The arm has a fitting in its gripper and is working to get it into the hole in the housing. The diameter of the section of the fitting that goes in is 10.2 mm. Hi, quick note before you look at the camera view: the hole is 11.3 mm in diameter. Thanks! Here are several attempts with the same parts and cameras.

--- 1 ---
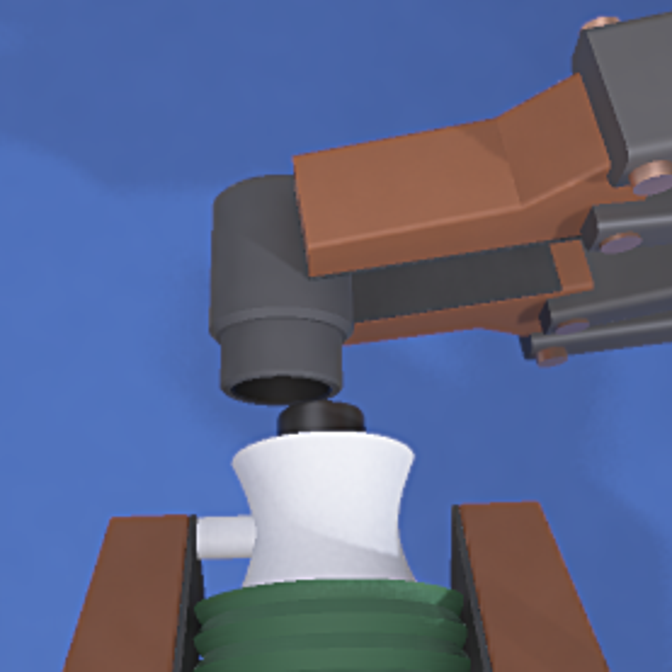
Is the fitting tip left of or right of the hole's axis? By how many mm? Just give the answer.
4.5 mm right
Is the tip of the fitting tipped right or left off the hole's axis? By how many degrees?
1° left
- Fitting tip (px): (320, 415)
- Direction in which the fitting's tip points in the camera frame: [-0.02, -0.81, 0.59]
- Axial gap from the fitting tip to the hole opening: 2.8 mm

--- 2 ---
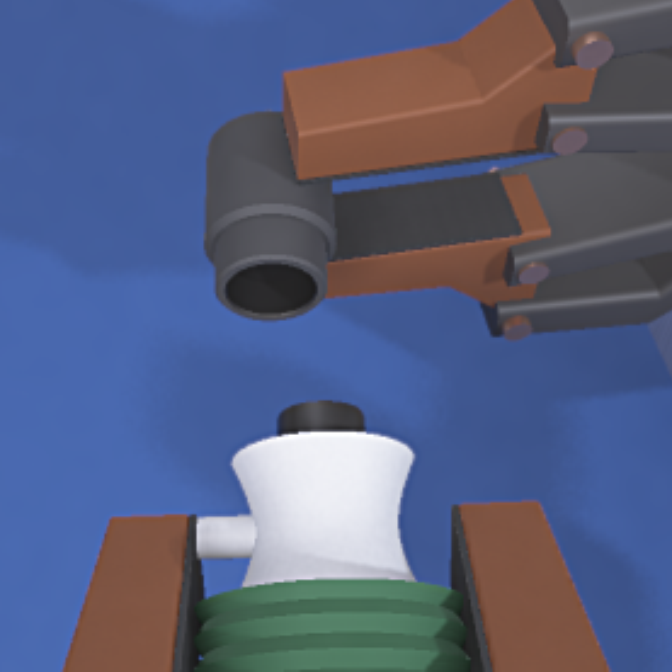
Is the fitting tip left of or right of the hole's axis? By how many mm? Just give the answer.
5.3 mm right
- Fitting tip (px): (320, 415)
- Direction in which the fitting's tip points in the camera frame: [-0.02, -0.81, 0.59]
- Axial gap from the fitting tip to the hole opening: 17.3 mm

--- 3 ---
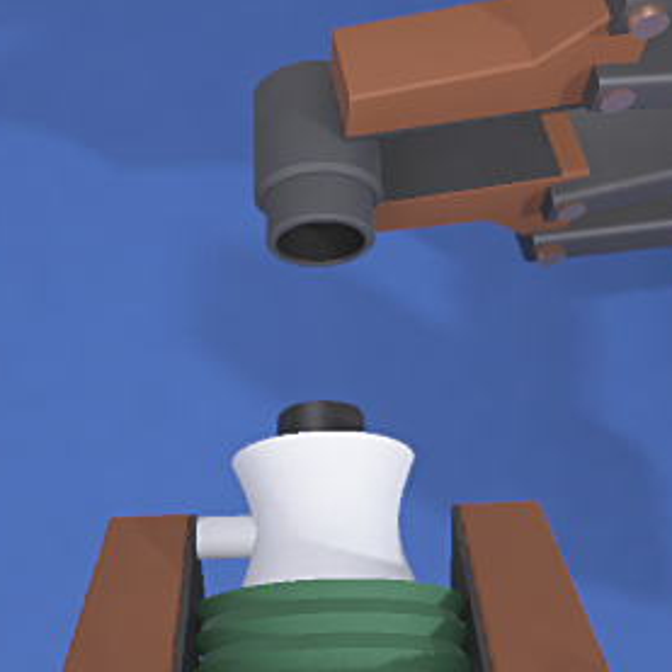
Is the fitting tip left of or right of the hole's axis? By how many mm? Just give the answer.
1.1 mm left
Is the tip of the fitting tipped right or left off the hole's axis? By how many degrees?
0°
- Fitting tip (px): (320, 415)
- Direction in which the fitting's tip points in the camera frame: [-0.02, -0.81, 0.59]
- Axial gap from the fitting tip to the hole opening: 23.8 mm

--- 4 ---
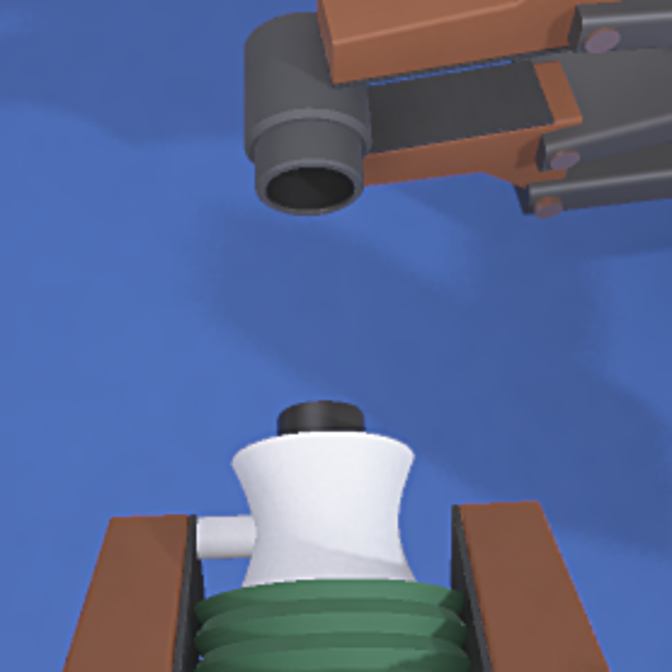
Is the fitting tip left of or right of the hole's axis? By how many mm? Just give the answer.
0.0 mm
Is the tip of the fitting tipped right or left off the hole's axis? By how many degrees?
0°
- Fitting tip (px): (320, 415)
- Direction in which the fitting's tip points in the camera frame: [-0.02, -0.81, 0.59]
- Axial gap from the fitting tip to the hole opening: 30.0 mm

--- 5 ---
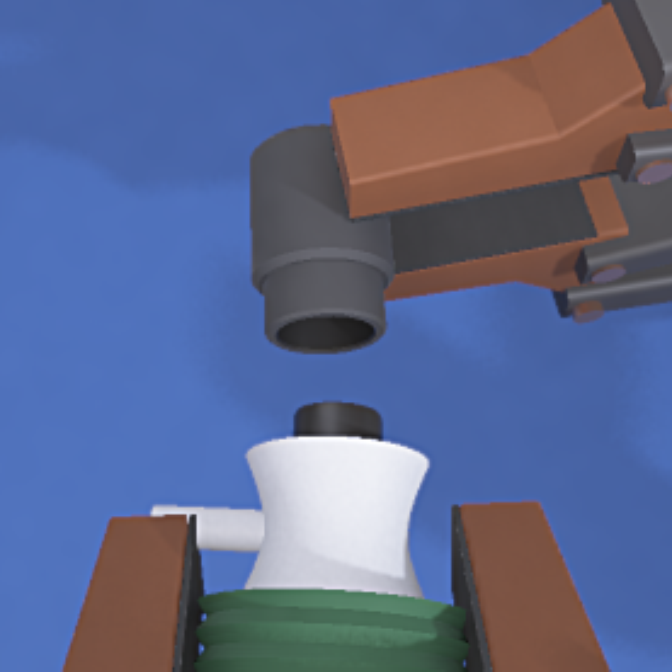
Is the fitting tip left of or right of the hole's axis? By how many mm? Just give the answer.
0.9 mm right
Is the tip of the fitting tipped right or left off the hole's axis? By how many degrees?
5° right
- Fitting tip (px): (338, 414)
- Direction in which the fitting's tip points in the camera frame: [0.05, -0.84, 0.54]
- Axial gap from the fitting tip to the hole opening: 8.9 mm

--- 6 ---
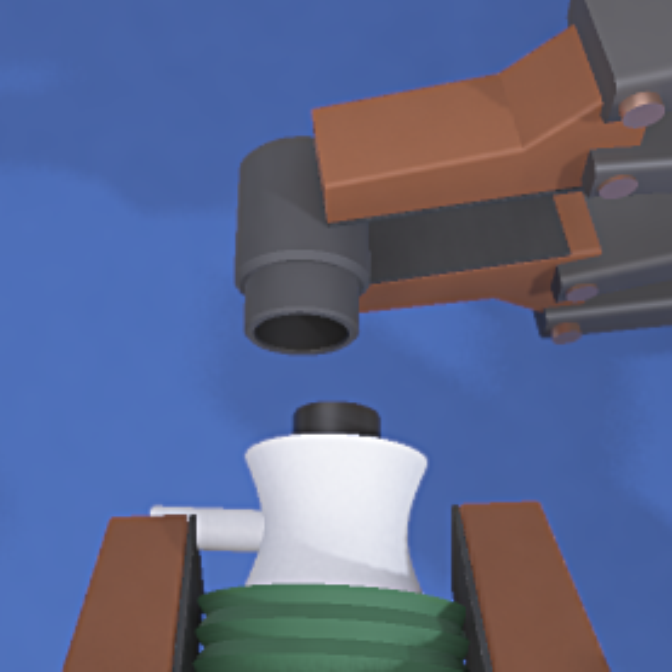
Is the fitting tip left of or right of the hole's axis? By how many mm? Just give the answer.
4.2 mm right
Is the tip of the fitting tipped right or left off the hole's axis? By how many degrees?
2° right
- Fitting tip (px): (336, 414)
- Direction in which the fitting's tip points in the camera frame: [0.05, -0.83, 0.56]
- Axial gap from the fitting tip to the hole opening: 11.3 mm

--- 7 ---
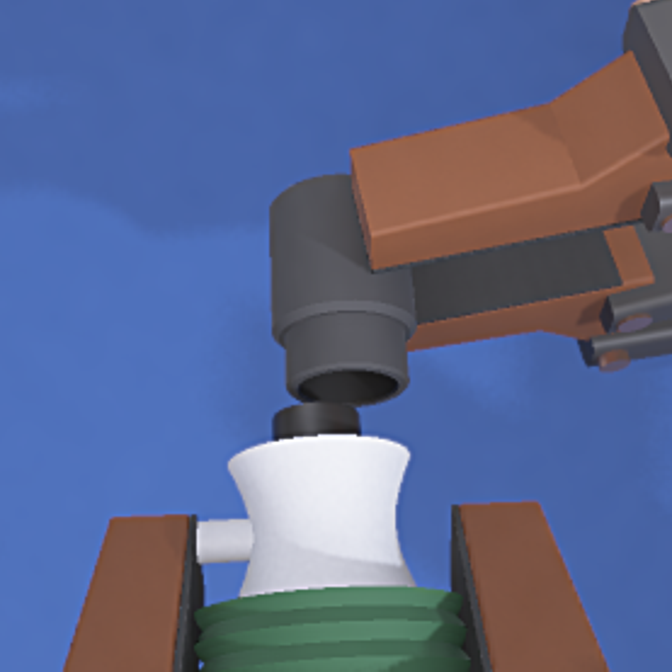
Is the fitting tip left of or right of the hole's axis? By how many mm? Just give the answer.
3.9 mm left
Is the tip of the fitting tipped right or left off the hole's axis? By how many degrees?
1° left
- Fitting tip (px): (315, 415)
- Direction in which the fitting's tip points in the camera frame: [-0.05, -0.83, 0.56]
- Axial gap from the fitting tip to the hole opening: 2.8 mm

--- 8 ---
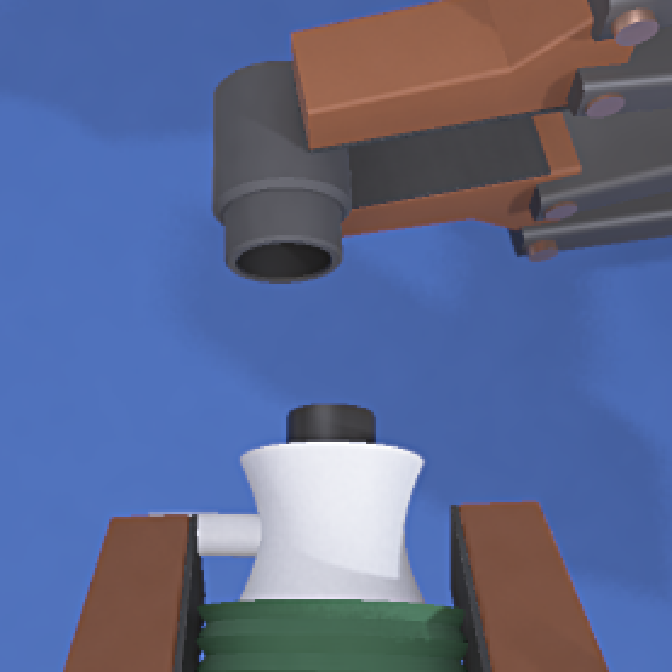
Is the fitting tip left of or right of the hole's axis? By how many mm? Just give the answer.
4.7 mm right
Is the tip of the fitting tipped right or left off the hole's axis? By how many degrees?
3° right
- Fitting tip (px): (331, 414)
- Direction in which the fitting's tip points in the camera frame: [0.02, -0.86, 0.51]
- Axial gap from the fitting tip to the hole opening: 17.8 mm
